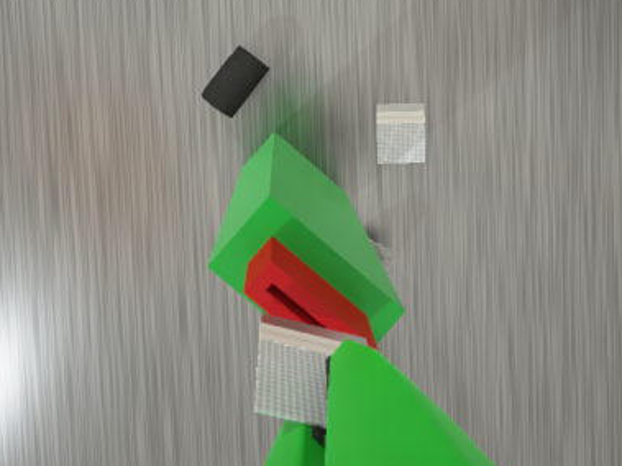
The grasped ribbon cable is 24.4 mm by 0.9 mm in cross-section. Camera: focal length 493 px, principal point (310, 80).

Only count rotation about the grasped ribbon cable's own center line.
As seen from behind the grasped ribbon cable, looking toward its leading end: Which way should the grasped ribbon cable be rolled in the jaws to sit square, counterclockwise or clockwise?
Clockwise
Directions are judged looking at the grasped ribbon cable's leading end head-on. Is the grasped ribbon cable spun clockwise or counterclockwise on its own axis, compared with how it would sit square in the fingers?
Clockwise
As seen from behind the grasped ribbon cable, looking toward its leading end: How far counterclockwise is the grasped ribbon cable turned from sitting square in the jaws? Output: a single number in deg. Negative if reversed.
25
